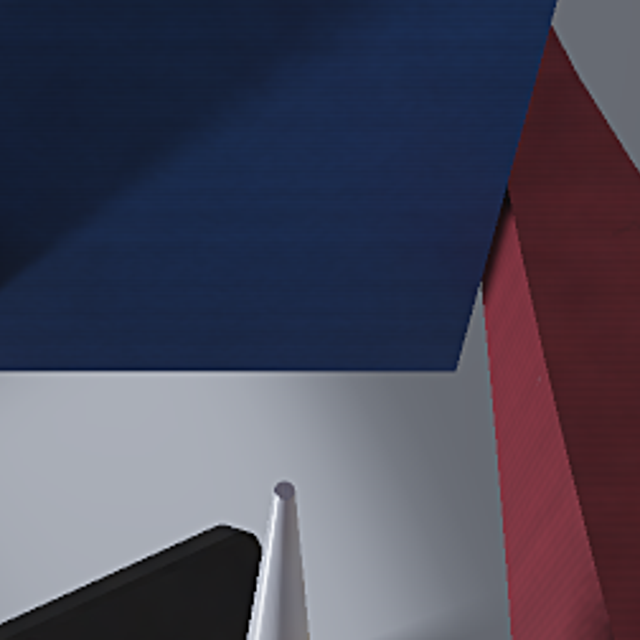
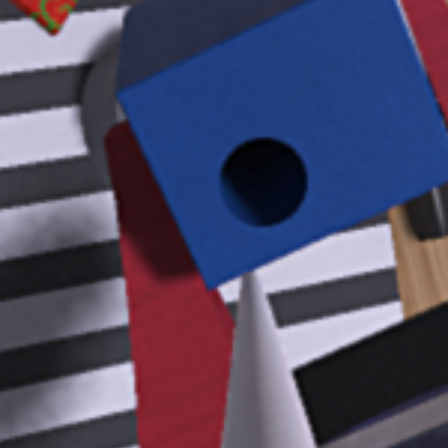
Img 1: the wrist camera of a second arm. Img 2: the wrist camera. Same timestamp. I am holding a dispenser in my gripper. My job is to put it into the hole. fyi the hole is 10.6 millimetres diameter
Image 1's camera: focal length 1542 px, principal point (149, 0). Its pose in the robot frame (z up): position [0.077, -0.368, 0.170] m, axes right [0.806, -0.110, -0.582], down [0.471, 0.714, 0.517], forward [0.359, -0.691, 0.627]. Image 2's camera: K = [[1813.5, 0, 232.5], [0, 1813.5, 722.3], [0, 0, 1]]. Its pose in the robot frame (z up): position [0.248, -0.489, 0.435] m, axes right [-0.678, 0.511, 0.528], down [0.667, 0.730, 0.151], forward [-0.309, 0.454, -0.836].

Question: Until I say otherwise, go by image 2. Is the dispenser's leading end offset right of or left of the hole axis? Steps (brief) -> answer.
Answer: Tip at (250, 280), hole at (263, 182)
Gap along the axis ≈ 40.7 mm
Pushed straight in, it lands at (237, 176)
Its miss has a component of 26.3 px left
Scale that way ≈ 8.44 px/mm
Offset = 26.3 / 8.44 = 3.1 mm
Answer: left
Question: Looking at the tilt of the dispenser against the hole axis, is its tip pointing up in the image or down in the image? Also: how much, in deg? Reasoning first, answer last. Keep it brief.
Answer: Tip at (250, 280)
30 mm back along its center line: (264, 417)
If it were straight, that would be at (264, 388)
The difference has a component of 29.3 px down in the image
At about 11.14 px/mm, that's 29.3 / 11.14 = 2.6 mm
Its tail end leans asin(2.6 / 30) = 5° that way, so its tip points up in the image
Answer: up, 5°
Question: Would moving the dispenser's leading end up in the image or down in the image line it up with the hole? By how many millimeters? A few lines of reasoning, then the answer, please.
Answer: Tip at (250, 280), hole at (263, 182)
Gap along the axis ≈ 40.7 mm
Pushed straight in, it lands at (237, 176)
Its miss has a component of 6.5 px up in the image
Scale that way ≈ 8.55 px/mm
Offset = 6.5 / 8.55 = 0.8 mm
Answer: down, 0.8 mm
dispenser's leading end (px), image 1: (284, 490)
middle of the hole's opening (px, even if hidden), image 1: (286, 265)
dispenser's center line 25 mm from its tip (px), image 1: (279, 617)
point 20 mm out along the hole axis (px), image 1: (271, 399)
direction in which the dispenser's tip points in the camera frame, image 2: [-0.03, -0.59, 0.81]
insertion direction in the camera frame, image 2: [-0.03, -0.51, 0.86]
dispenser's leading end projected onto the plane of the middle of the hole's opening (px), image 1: (318, 243)
